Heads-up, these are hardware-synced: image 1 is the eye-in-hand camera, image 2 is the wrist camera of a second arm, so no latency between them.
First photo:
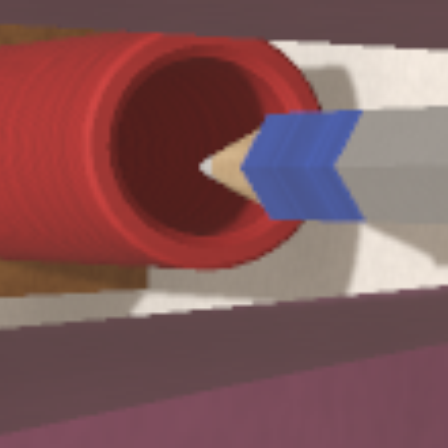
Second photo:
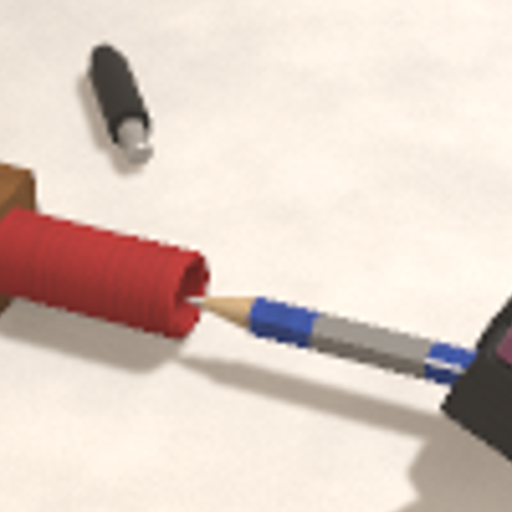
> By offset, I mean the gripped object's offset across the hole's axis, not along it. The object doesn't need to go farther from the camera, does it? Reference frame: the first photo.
Yes, it does.
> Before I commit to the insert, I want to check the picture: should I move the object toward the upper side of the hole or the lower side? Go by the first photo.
Move it toward the upper side in the picture.
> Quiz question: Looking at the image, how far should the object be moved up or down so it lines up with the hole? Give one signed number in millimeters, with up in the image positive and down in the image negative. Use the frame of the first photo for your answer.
+1.4 mm
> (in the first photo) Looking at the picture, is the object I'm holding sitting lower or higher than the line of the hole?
lower
